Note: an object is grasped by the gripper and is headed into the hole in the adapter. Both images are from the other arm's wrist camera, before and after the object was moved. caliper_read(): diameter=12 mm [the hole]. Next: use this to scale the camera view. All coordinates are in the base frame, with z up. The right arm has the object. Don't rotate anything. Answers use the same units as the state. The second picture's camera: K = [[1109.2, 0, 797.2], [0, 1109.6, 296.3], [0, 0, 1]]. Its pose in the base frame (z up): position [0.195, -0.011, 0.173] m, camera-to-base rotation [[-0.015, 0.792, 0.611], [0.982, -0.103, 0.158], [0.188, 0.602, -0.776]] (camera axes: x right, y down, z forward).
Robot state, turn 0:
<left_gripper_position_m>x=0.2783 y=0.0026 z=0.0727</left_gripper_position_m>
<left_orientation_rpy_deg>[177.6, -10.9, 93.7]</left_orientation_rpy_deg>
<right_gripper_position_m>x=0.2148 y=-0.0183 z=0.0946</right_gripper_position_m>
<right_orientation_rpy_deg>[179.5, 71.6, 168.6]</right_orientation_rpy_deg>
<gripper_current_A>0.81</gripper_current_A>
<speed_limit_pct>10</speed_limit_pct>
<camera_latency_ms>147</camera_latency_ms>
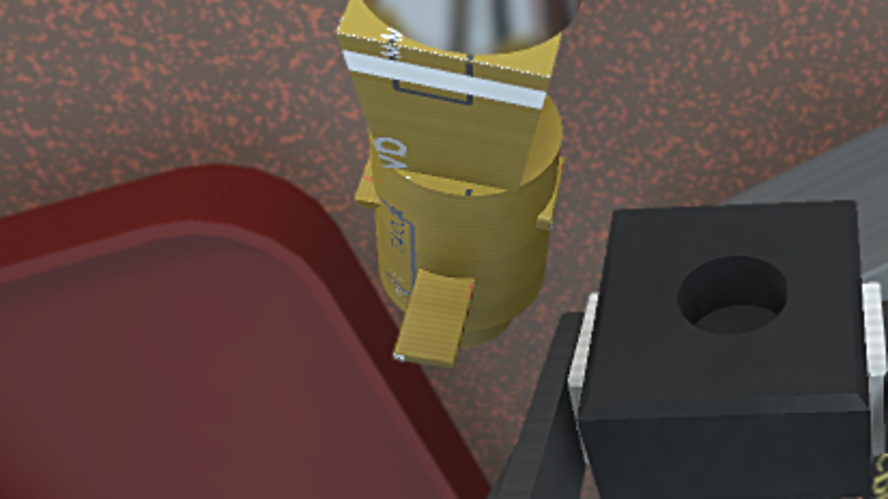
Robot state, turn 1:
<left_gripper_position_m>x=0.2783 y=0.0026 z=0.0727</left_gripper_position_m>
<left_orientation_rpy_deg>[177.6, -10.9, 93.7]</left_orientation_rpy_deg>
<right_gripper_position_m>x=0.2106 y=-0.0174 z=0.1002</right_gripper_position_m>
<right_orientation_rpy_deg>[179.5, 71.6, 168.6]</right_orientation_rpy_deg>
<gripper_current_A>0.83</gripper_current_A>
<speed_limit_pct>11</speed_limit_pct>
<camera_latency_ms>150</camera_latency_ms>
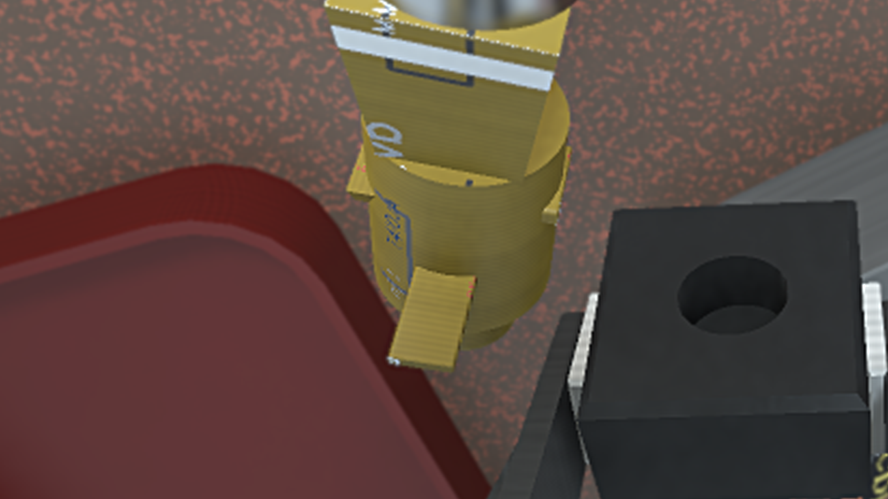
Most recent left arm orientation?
[177.6, -10.9, 93.7]

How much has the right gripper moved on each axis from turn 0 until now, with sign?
x=-0.0042 y=0.0009 z=0.0056
